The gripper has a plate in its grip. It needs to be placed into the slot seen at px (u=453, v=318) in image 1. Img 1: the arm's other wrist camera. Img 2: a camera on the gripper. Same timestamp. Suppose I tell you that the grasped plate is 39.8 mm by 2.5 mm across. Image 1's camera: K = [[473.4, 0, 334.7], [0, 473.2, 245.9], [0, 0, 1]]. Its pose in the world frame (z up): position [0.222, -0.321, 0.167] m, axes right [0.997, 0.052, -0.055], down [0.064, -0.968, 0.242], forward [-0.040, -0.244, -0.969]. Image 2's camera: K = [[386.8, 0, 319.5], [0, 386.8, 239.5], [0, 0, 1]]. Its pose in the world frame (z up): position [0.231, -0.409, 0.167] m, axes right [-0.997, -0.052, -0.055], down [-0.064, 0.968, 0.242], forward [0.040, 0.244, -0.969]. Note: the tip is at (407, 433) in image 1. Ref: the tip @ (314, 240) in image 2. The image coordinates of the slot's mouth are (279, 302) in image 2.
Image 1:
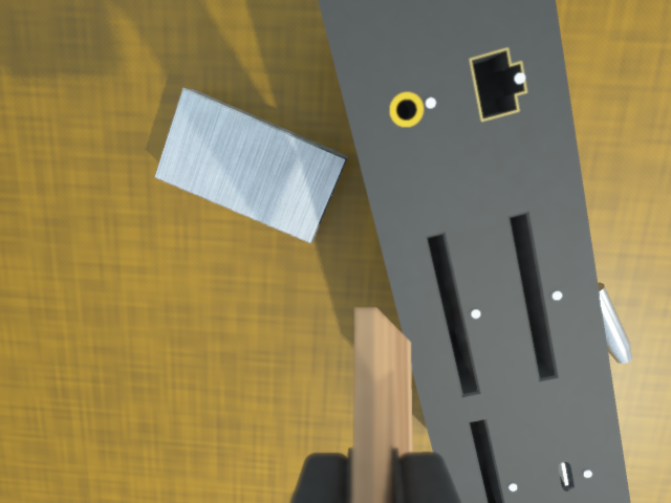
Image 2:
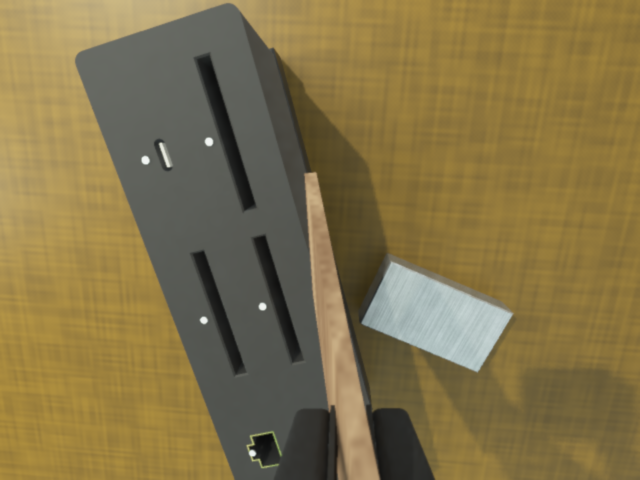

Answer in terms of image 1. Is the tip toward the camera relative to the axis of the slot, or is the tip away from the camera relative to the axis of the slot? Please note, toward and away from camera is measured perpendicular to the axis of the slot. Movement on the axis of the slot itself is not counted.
away

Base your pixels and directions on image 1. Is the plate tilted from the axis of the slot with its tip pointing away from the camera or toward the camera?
away

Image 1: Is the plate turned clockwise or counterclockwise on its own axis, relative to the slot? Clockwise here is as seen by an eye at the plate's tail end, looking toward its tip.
clockwise

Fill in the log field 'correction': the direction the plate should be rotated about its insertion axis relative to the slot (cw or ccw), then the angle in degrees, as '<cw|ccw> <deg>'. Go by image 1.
ccw 12

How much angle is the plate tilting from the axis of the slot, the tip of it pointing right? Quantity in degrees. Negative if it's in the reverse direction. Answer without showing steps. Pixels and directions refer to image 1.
1

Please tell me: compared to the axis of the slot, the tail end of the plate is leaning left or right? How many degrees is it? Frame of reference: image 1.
left, 1 degree
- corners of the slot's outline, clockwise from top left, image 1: (427, 238), (443, 234), (478, 392), (463, 395)
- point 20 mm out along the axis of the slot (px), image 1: (472, 358)
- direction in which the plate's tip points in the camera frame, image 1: [0.21, 0.25, 0.94]
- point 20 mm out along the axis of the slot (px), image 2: (266, 334)
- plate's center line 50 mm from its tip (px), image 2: (349, 460)
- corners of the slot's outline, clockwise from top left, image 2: (252, 238), (265, 235), (304, 361), (292, 363)
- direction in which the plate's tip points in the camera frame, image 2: [-0.12, -0.67, 0.73]
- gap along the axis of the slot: 13.0 mm
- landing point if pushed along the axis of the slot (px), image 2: (317, 229)
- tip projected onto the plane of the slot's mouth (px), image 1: (402, 400)

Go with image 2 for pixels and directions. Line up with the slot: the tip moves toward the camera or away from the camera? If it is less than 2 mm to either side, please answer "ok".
away

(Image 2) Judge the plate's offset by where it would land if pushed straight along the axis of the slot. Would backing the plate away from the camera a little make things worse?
No
